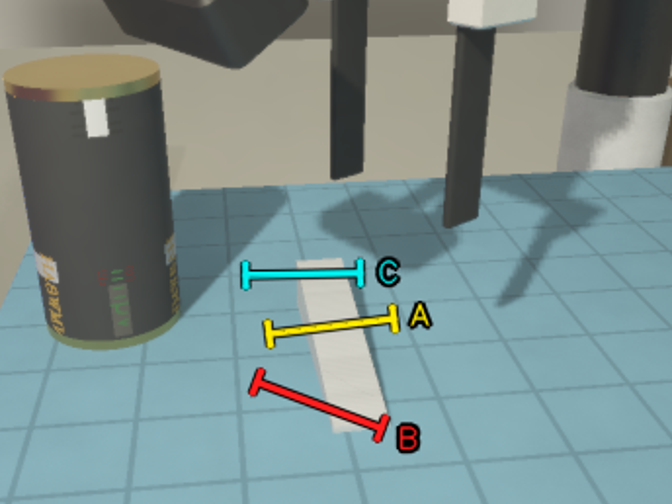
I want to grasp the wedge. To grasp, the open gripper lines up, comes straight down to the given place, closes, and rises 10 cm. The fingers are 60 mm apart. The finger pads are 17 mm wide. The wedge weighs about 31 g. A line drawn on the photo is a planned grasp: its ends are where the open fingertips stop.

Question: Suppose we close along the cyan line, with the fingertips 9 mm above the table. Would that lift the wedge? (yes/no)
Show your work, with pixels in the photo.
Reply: Open fingertips: (245, 275) and (360, 273)
Way in: clear.
Between the pads: nothing. They close 4 mm to the side of it.
Answer: no
